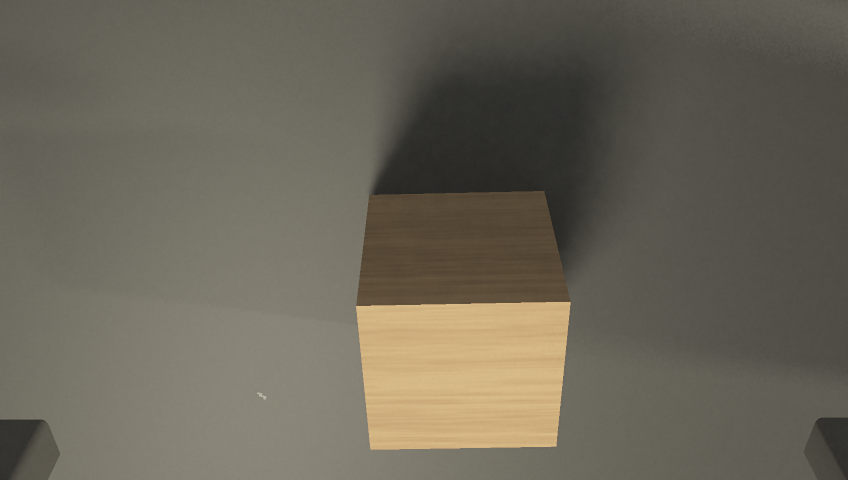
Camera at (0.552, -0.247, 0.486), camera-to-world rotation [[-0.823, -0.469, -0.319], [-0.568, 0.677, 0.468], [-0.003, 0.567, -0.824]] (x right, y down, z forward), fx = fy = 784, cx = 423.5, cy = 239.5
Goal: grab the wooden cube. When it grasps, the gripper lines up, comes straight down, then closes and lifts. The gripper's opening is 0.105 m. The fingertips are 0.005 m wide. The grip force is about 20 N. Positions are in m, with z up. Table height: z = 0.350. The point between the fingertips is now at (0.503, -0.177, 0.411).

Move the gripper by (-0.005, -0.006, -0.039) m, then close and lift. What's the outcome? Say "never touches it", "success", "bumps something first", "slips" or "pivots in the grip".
success

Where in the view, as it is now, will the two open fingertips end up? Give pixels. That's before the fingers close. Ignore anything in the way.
(179, 258) and (765, 256)

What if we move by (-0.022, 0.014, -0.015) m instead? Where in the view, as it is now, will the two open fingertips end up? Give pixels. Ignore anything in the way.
(186, 465) and (793, 463)
